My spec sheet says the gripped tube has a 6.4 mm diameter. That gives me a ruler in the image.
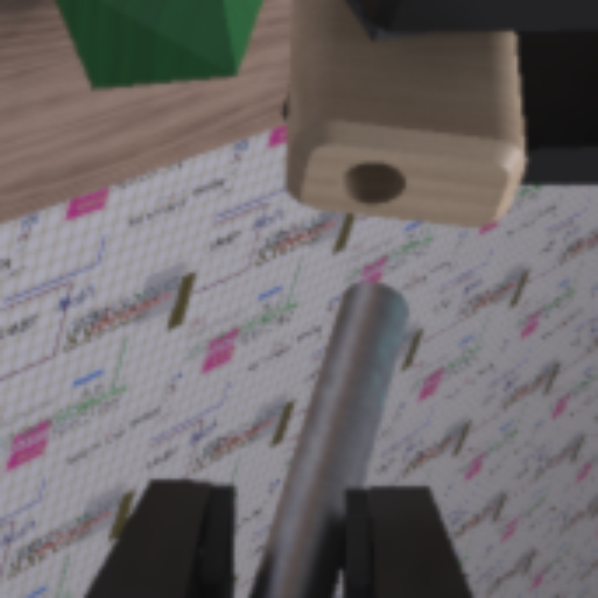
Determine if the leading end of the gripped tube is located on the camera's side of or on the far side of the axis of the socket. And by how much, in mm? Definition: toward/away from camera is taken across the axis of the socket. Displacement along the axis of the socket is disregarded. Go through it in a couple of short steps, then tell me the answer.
Tip at (375, 306), socket at (373, 183)
Gap along the axis ≈ 21.7 mm
Pushed straight in, it lands at (374, 131)
Its miss has a component of 52.3 px towards the camera
Scale that way ≈ 6.43 px/mm
Offset = 52.3 / 6.43 = 8.1 mm
Final answer: camera's side, 8.1 mm

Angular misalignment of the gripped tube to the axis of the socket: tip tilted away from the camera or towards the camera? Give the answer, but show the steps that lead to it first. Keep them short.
If it were straight, the gripped tube would be seen about 54° from end-on
It's seen about 46° from end-on
Its rear end leans 54 - 46 = 8° towards the camera, so its tip points away from the camera
Final answer: away

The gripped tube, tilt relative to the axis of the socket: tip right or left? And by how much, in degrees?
right, 12 deg
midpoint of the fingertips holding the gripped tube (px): (289, 545)
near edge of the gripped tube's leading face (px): (376, 282)
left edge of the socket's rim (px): (340, 183)
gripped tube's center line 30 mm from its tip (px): (298, 574)
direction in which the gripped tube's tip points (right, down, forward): [0.25, -0.60, 0.76]
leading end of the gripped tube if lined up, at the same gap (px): (373, 357)
